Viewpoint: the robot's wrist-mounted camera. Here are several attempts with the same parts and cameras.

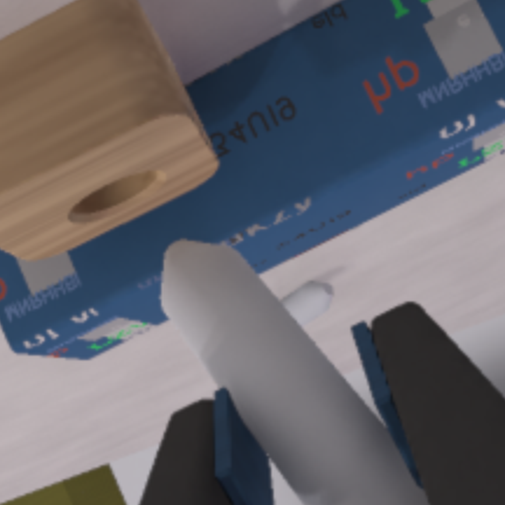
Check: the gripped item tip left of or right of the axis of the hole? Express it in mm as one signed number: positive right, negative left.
5
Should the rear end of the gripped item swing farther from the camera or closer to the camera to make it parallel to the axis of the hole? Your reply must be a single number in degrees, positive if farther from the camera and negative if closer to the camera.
33
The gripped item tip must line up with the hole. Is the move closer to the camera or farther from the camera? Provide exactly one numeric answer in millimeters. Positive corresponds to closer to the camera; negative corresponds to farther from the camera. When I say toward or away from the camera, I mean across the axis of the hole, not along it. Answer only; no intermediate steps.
-1
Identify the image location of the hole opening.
(117, 197)
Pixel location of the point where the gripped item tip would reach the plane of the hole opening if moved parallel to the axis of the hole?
(146, 181)

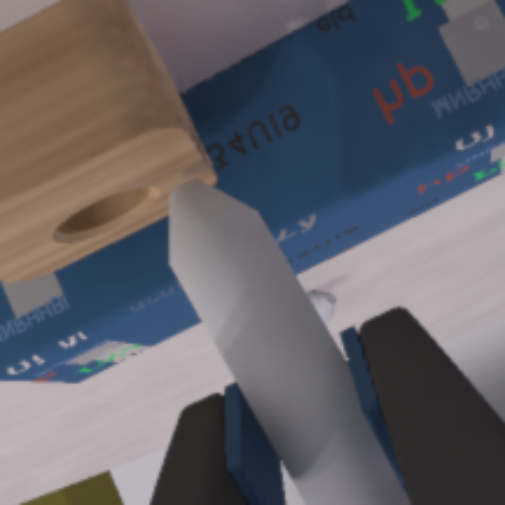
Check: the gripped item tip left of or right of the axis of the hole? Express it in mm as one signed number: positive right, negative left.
11
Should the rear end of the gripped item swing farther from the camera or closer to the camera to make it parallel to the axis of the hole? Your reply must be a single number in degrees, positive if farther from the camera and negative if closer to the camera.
5
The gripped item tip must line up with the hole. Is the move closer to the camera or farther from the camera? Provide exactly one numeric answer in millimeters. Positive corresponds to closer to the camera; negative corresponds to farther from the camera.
-3
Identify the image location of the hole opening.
(106, 215)
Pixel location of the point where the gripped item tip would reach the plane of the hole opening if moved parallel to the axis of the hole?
(178, 174)

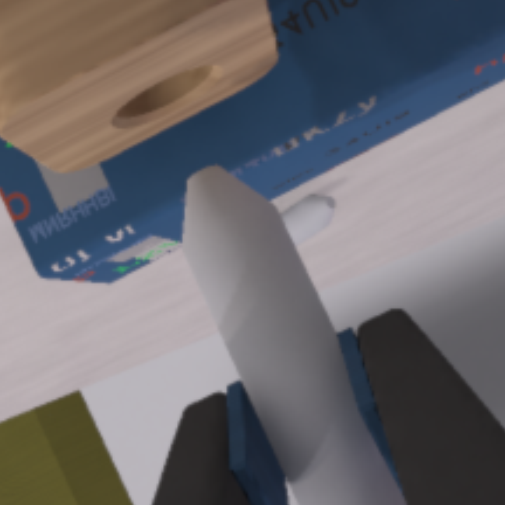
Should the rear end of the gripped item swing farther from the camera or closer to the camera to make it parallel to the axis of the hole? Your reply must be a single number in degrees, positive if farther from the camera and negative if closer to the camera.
5
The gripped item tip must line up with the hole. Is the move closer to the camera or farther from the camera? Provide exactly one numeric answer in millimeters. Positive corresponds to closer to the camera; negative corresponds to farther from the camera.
2
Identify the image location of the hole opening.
(167, 97)
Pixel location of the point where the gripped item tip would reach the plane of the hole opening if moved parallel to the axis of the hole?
(168, 102)

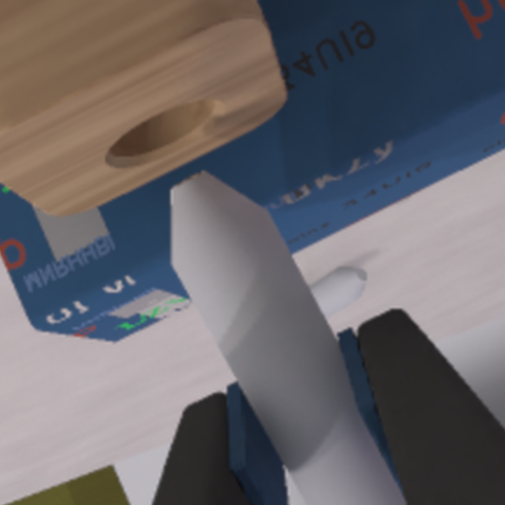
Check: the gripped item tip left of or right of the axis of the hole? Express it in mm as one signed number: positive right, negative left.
0
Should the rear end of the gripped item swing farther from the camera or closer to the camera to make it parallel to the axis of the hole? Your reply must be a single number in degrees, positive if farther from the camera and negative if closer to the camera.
-19
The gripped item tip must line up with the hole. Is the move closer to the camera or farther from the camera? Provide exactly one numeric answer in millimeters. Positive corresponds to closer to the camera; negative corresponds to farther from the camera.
2
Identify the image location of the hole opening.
(165, 135)
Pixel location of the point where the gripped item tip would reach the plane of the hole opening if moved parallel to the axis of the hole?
(168, 138)

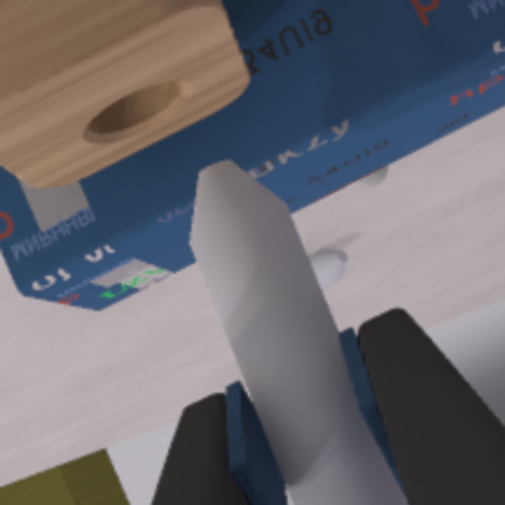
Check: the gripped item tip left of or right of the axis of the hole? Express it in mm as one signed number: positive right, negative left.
6
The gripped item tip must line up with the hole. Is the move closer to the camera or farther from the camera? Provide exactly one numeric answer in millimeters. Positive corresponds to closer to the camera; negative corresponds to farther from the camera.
-1
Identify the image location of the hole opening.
(138, 113)
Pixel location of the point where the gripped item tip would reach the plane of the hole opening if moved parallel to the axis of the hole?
(178, 90)

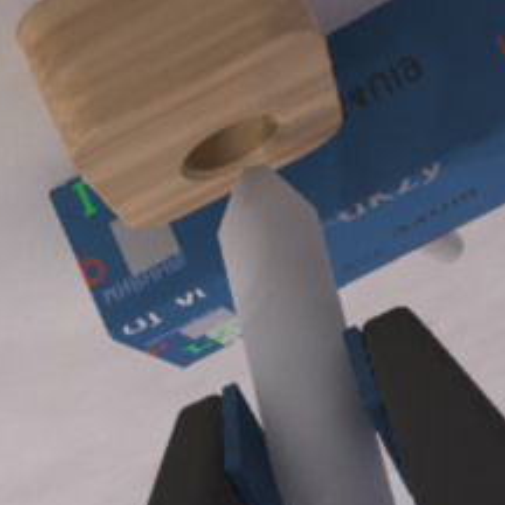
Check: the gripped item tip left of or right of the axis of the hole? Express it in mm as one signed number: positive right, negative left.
1
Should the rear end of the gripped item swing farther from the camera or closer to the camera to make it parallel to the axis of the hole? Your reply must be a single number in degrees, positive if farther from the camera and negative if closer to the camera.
9
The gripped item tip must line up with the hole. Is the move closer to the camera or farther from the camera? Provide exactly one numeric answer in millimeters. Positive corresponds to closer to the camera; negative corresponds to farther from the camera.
2
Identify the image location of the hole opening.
(234, 148)
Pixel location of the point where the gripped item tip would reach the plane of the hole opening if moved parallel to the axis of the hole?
(243, 150)

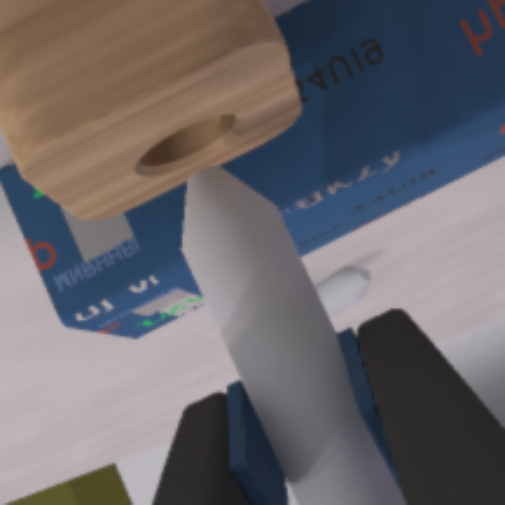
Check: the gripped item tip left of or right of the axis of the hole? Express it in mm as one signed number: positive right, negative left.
0
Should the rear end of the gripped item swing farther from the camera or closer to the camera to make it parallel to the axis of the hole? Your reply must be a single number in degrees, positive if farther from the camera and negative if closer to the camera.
0
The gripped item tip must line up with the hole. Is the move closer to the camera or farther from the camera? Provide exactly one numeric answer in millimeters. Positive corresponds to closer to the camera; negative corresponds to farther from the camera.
0
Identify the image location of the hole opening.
(190, 146)
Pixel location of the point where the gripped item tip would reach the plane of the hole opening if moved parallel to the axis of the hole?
(190, 146)
